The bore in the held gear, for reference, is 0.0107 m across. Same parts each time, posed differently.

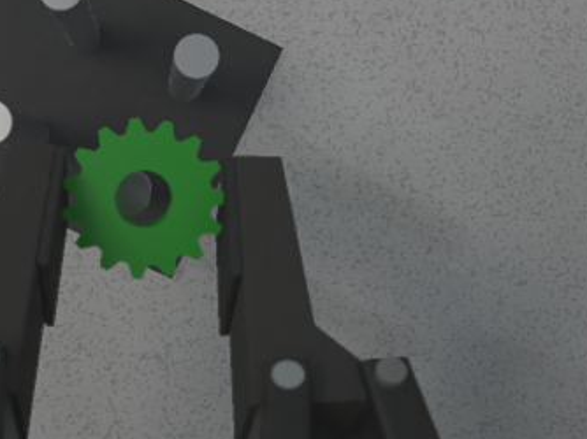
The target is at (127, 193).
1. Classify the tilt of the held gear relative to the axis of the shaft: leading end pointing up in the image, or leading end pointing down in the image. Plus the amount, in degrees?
0 degrees
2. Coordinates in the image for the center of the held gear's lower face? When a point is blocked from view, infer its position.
(144, 196)
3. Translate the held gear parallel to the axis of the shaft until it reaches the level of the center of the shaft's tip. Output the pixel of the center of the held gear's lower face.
(144, 193)
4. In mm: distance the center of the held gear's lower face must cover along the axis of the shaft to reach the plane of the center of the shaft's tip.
Unclear when looking along the axis: about 11 to 29 mm. A look from the side would help.

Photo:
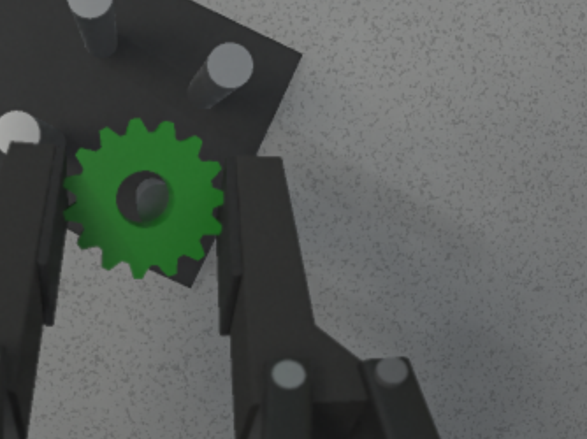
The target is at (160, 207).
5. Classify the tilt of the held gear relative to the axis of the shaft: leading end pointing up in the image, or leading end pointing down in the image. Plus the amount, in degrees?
0 degrees
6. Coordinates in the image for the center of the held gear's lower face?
(141, 195)
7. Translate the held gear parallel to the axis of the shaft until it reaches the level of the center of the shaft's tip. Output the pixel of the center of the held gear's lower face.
(141, 193)
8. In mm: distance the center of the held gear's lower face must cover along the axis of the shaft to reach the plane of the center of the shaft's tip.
Unclear when looking along the axis: about 6 to 24 mm. A look from the side would help.

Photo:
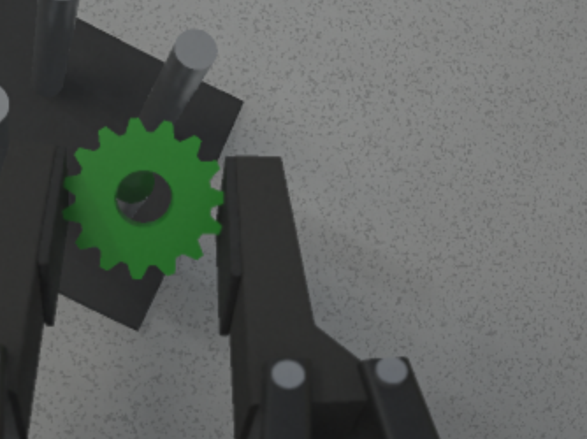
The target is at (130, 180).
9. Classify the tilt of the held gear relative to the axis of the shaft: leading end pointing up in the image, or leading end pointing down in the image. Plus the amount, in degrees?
up, 15 degrees
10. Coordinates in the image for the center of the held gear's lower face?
(144, 196)
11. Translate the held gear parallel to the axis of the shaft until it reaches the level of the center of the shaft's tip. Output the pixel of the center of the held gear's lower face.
(139, 202)
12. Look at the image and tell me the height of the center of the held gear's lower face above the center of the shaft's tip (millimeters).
5.8 mm

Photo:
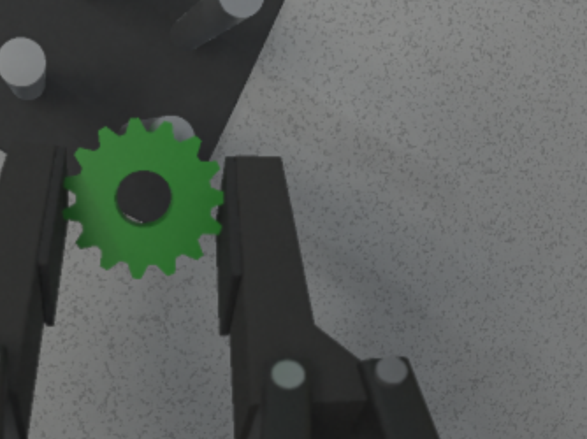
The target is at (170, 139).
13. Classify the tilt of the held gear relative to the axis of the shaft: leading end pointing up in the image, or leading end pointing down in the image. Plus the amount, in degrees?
down, 2 degrees
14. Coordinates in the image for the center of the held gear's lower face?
(144, 196)
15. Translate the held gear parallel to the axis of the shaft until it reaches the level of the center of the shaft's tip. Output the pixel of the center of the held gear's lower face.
(142, 195)
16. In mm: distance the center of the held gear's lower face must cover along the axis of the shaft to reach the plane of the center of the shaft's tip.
Unclear when looking along the axis: about 0 to 16 mm. A look from the side would help.

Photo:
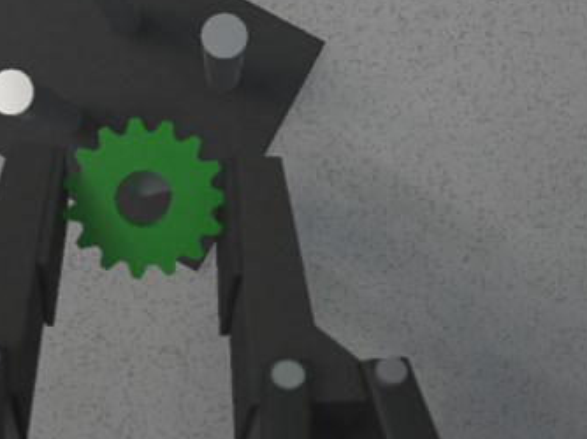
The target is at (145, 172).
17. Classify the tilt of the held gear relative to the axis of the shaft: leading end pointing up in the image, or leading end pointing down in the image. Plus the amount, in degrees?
up, 1 degree
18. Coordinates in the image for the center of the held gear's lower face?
(144, 196)
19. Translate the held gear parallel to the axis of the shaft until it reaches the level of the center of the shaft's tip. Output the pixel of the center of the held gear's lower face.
(148, 195)
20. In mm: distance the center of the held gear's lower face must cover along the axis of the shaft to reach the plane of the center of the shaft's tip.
Unclear when looking along the axis: about 6 to 24 mm. A look from the side would help.

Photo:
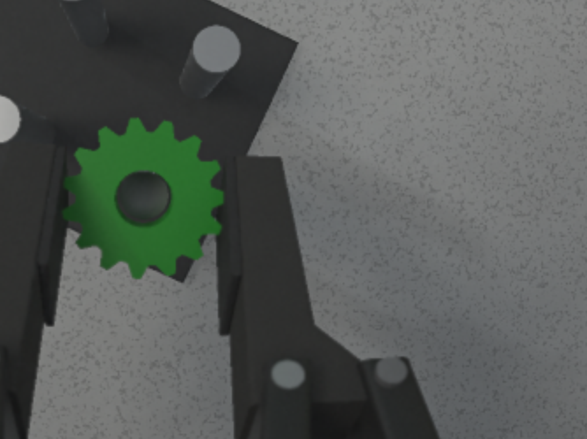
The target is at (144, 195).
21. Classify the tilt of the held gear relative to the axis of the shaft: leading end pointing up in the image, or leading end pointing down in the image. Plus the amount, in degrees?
0 degrees
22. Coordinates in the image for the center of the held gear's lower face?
(144, 196)
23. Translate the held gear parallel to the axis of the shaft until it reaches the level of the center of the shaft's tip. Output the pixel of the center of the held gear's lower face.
(144, 195)
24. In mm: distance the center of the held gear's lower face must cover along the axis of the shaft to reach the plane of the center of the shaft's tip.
Unclear when looking along the axis: about 0 to 18 mm. A look from the side would help.

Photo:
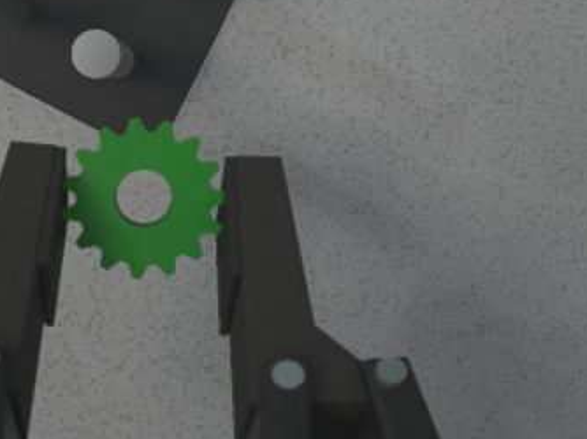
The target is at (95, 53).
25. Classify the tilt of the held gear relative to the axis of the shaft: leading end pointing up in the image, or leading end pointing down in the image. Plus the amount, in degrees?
down, 7 degrees
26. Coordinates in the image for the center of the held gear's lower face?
(144, 196)
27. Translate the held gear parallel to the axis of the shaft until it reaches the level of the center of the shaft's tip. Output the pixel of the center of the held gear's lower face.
(144, 193)
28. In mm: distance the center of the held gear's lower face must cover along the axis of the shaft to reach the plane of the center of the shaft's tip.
Unclear when looking along the axis: about 0 to 17 mm. A look from the side would help.

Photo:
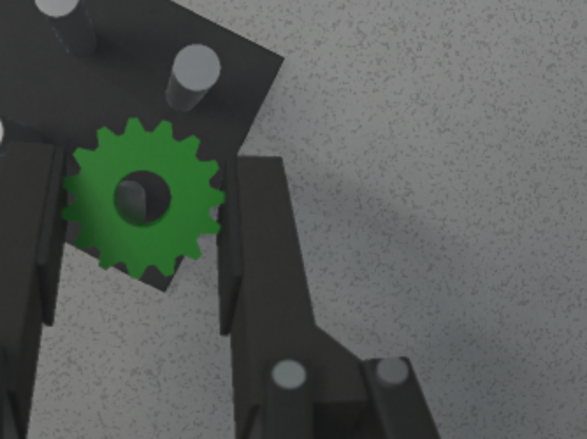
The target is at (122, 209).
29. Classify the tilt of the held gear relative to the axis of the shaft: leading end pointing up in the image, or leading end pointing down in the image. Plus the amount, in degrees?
0 degrees
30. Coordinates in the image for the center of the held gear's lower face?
(143, 196)
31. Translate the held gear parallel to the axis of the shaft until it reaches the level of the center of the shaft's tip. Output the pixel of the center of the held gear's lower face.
(143, 194)
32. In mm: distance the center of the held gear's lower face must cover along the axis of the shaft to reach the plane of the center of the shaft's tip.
Unclear when looking along the axis: about 4 to 22 mm. A look from the side would help.
